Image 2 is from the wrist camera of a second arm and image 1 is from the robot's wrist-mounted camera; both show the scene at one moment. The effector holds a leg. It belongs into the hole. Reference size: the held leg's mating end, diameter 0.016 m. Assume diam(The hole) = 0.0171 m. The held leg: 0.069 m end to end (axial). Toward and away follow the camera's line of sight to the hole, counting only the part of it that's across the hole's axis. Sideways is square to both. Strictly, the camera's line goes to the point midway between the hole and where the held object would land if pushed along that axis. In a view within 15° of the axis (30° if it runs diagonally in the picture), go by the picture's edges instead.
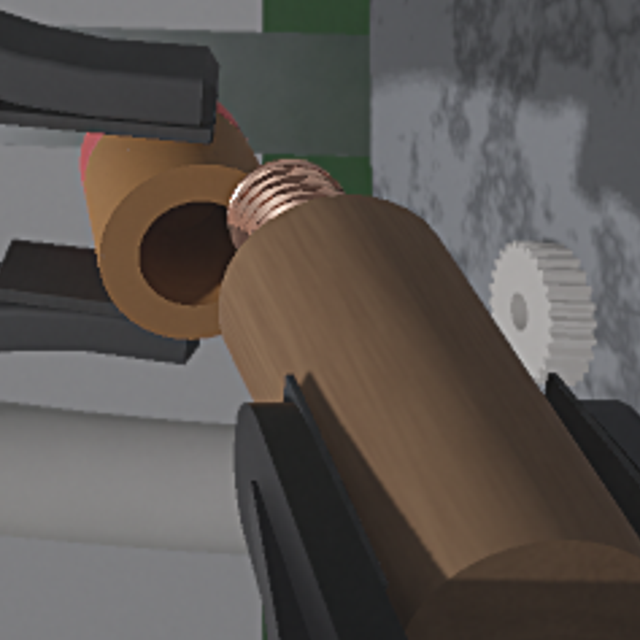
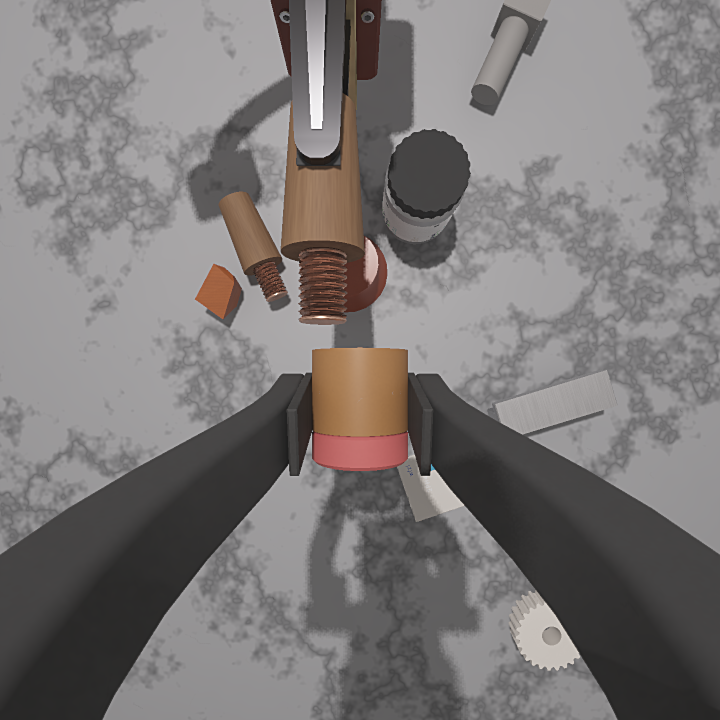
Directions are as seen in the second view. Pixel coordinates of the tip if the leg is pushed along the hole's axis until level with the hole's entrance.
[322, 351]
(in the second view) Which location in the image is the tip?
[322, 322]
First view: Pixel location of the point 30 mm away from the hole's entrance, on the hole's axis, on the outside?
[245, 382]
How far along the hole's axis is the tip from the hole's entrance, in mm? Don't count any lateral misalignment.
9.5 mm
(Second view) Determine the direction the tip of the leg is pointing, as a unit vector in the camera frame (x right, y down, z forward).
[0.00, 1.00, -0.02]
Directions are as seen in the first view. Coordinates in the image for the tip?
[284, 209]
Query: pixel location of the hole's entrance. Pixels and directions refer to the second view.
[359, 350]
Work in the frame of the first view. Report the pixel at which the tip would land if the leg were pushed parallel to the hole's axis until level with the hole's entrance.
[266, 178]
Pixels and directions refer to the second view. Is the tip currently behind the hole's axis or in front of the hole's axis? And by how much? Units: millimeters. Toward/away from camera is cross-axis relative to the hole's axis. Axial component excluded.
9.7 mm behind
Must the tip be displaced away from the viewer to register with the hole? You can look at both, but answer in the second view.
No
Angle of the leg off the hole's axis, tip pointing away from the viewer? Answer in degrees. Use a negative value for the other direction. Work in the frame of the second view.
0
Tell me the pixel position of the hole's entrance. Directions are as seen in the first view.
[197, 254]
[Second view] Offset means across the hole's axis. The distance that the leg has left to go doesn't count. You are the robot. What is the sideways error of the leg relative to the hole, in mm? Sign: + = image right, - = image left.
-11.5 mm
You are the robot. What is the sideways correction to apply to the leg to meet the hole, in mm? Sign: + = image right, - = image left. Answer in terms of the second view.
+11.5 mm
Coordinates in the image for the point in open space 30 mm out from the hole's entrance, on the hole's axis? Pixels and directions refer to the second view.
[359, 250]
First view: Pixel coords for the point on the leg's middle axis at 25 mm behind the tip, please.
[344, 315]
